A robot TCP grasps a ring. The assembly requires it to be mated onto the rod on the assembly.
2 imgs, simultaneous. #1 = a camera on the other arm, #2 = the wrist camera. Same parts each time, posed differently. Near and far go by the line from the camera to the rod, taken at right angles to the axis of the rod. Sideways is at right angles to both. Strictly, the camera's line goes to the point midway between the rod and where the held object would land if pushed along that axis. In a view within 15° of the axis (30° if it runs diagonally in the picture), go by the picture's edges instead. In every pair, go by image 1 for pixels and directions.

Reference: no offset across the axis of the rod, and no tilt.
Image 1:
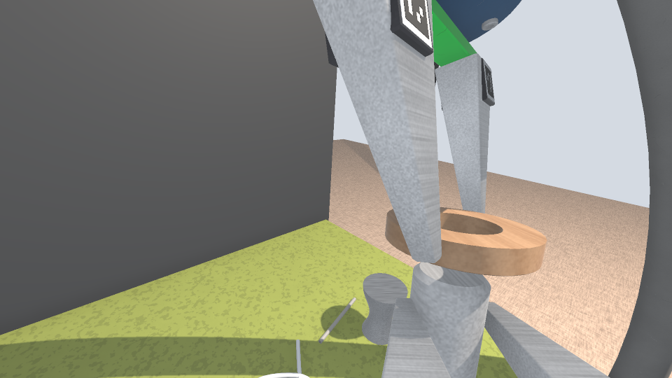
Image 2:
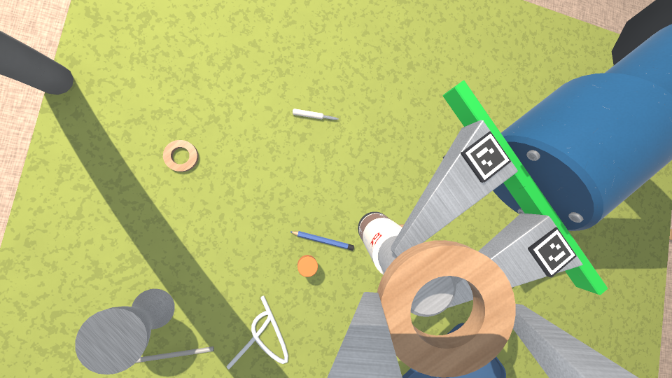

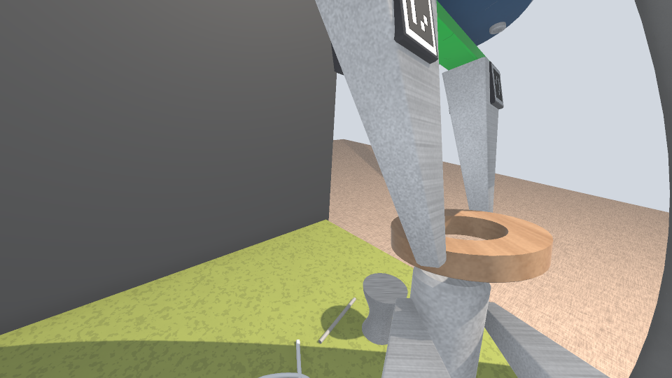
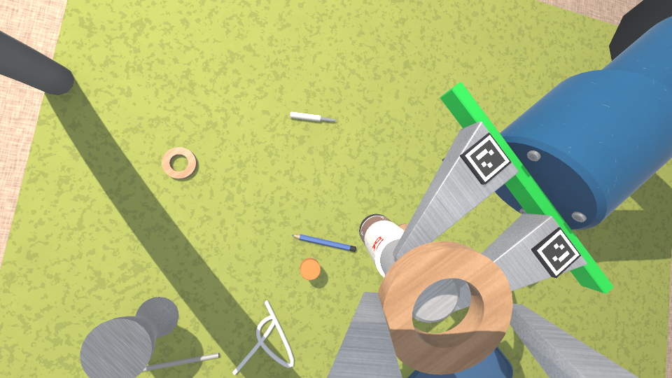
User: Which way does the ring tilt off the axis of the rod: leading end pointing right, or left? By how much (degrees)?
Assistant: right, 5.0 degrees
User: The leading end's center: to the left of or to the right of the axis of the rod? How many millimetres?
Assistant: right, 2.2 mm
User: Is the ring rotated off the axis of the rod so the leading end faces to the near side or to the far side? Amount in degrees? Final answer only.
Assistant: far side, 3.5 degrees
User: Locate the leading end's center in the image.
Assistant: (461, 247)
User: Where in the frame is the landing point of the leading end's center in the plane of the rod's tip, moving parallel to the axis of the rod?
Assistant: (457, 271)

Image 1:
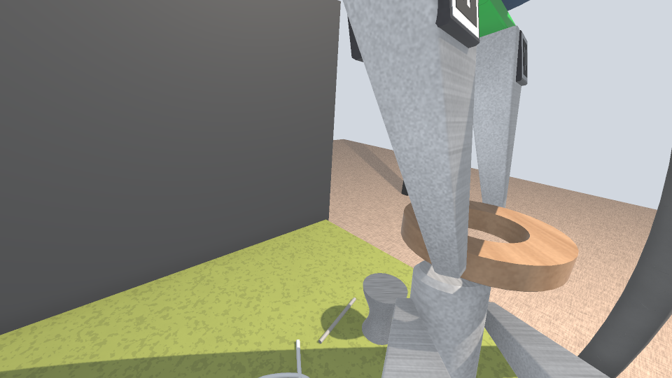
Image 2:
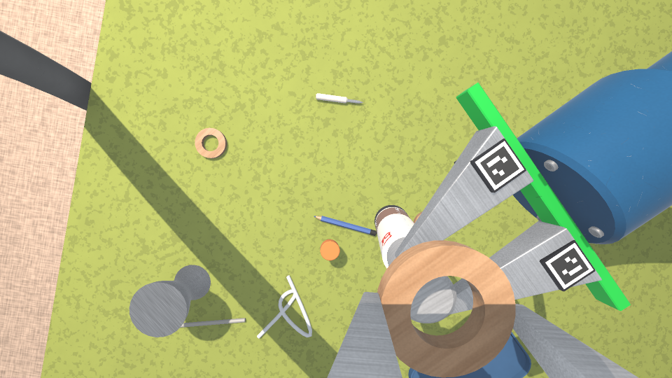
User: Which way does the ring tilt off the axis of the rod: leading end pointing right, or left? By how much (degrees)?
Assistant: left, 4.1 degrees
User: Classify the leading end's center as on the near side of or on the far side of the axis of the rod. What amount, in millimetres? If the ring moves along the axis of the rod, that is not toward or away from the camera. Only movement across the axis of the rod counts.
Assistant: near side, 1.6 mm
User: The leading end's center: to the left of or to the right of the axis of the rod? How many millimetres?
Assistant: right, 5.9 mm
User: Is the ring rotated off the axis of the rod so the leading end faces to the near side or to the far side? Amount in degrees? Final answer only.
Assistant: far side, 7.2 degrees
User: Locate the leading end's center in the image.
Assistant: (474, 244)
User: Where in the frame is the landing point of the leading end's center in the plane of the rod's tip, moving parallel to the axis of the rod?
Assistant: (469, 277)

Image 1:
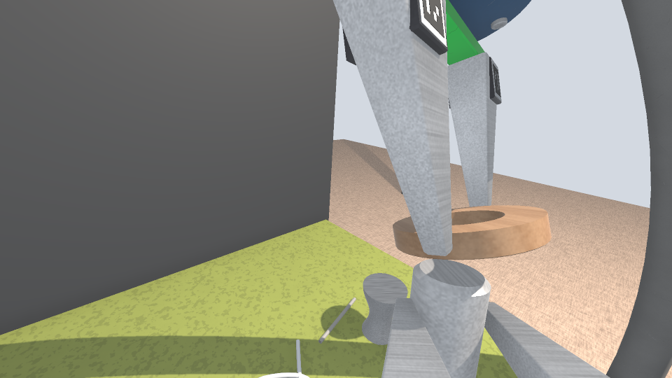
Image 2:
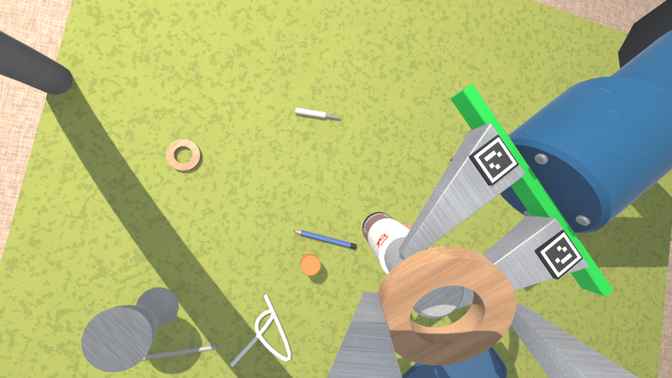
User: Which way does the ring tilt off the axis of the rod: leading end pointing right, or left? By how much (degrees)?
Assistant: right, 15.3 degrees
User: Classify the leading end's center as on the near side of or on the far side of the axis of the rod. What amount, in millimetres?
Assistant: far side, 3.8 mm
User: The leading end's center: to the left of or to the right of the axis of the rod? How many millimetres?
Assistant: right, 2.8 mm
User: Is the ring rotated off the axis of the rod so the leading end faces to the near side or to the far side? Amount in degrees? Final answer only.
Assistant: near side, 1.7 degrees
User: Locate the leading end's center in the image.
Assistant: (464, 238)
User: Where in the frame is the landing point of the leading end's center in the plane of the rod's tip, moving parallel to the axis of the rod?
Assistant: (459, 269)

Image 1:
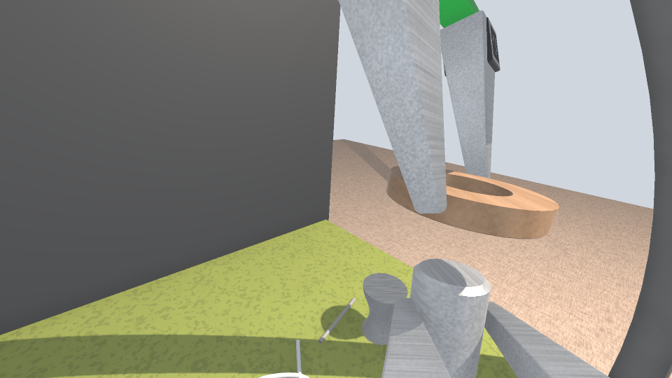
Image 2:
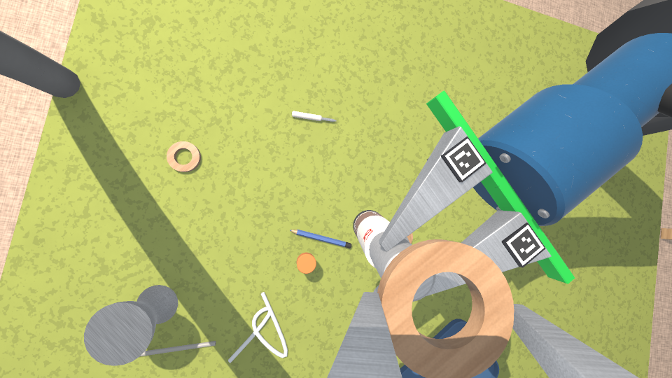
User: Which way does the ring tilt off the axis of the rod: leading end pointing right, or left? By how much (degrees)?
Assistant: left, 7.5 degrees
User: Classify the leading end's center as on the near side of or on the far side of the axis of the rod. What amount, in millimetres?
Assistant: near side, 2.9 mm
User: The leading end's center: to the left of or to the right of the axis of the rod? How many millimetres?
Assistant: left, 0.4 mm
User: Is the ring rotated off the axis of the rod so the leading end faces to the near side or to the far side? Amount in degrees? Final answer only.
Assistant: far side, 3.9 degrees
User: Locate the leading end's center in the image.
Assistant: (458, 205)
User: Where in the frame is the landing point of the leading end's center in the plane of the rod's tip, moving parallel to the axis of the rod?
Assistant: (449, 274)

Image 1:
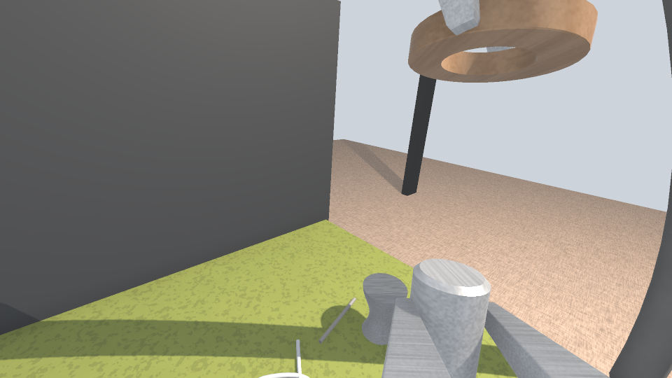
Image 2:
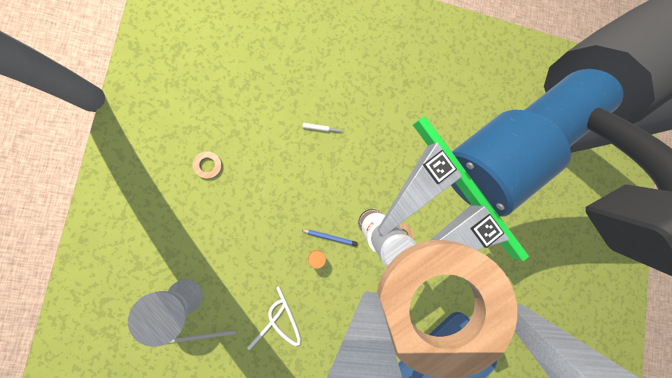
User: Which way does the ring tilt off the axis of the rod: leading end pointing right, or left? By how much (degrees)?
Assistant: left, 1.7 degrees
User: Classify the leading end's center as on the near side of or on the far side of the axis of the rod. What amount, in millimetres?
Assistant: far side, 2.6 mm
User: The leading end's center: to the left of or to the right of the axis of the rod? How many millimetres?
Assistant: right, 1.6 mm
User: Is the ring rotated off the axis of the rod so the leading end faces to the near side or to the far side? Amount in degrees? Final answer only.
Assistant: near side, 1.3 degrees
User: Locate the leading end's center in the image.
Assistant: (485, 62)
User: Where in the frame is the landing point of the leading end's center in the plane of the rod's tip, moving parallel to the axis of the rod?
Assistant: (456, 269)
